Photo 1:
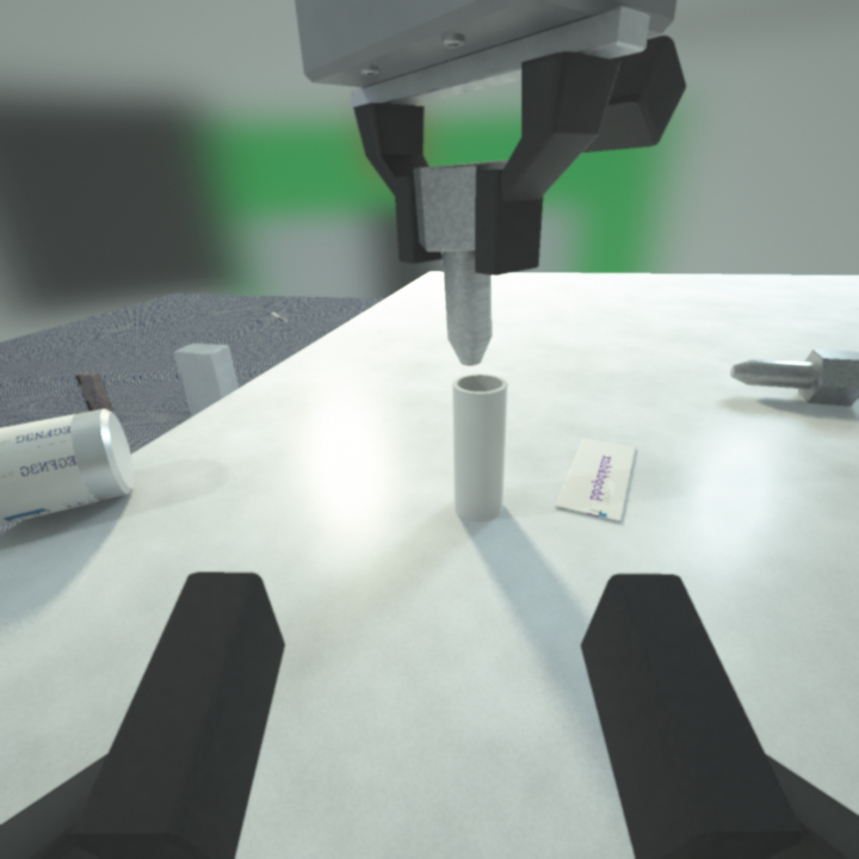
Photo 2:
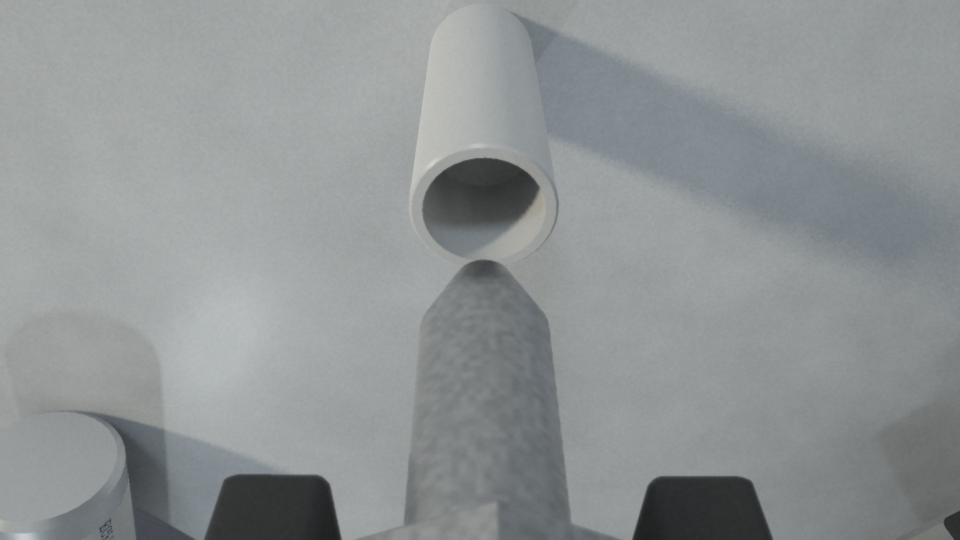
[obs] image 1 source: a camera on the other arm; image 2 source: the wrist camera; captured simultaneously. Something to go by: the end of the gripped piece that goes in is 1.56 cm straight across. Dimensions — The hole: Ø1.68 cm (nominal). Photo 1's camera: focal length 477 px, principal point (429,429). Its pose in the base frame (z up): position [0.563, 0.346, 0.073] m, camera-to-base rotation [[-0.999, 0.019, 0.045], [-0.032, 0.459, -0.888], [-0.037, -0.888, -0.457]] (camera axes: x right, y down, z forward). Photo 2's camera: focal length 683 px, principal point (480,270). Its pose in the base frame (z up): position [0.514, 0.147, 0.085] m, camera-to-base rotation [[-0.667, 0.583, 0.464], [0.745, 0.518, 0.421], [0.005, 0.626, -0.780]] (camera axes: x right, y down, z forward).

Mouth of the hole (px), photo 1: (479,383)
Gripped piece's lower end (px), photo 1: (470,362)
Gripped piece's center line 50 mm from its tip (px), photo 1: (464,206)
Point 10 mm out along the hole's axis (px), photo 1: (480,356)
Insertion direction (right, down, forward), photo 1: [0.04, 0.89, 0.46]
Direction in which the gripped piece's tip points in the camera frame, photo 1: [0.08, 0.87, 0.49]
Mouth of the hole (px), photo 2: (483,212)
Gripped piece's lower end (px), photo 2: (483,281)
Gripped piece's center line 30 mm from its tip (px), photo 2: (486,490)
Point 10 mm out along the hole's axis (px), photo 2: (484,257)
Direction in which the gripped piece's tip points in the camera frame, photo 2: [-0.01, -0.67, 0.74]
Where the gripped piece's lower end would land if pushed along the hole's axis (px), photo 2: (483,239)
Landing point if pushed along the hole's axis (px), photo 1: (470,386)

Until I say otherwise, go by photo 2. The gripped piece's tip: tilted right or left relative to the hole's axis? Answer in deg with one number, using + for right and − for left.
0

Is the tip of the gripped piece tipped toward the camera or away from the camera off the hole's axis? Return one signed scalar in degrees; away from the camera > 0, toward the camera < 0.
-3

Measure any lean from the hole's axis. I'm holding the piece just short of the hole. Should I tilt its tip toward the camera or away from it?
Away from the camera.

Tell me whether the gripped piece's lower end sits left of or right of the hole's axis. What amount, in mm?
Left, 0.2 mm

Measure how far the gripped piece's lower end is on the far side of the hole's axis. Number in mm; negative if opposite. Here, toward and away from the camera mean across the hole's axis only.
4.6

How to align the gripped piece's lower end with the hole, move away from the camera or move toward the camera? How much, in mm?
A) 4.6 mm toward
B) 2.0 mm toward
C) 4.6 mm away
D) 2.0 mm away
A

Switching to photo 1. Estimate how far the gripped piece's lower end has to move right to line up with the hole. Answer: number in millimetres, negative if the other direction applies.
3.3
